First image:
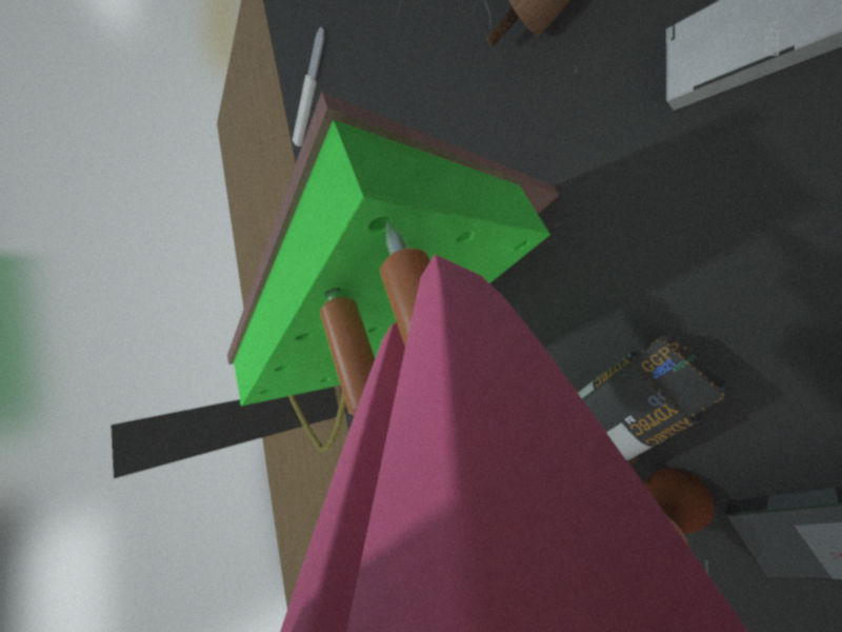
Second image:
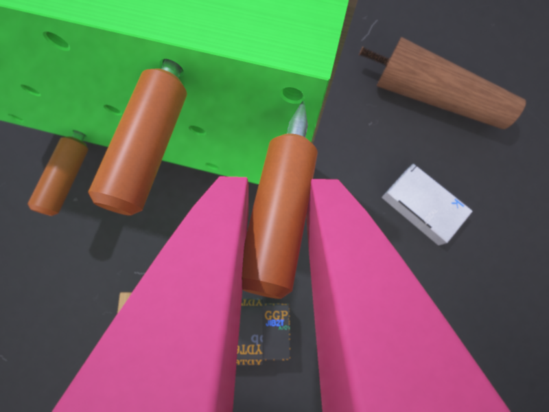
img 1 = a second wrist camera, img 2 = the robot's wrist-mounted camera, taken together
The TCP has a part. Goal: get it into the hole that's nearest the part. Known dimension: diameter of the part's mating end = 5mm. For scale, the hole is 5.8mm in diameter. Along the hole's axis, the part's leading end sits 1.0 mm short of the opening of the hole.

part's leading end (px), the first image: (387, 219)
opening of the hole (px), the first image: (380, 225)
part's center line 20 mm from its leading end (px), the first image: (410, 280)
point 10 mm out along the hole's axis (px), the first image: (392, 254)
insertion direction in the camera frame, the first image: [-0.35, -0.87, 0.34]
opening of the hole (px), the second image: (292, 95)
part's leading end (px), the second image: (303, 101)
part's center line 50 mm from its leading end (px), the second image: (263, 284)
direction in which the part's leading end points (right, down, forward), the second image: [0.21, -0.91, 0.35]
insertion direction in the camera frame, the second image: [0.25, -0.93, 0.28]
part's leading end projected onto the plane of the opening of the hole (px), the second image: (304, 98)
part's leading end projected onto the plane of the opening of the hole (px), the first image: (386, 217)
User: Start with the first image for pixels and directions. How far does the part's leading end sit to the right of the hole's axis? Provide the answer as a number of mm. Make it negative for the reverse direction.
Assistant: 2.4
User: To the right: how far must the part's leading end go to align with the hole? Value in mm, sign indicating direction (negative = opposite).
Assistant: -2.4
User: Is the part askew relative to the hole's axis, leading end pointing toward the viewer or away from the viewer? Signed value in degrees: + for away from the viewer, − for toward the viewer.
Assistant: 4
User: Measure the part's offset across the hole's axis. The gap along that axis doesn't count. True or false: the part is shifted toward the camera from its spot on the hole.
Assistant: True
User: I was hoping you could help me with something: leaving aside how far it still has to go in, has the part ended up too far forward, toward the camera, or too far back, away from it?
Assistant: forward
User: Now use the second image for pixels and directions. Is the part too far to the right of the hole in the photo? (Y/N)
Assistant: Y
